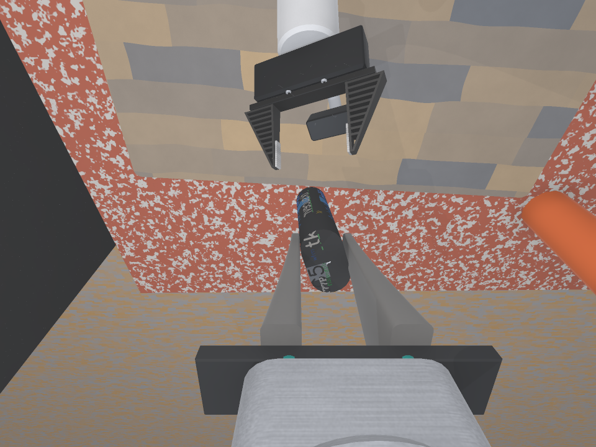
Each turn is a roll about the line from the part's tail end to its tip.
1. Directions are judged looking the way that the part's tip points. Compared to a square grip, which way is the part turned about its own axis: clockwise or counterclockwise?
Counterclockwise
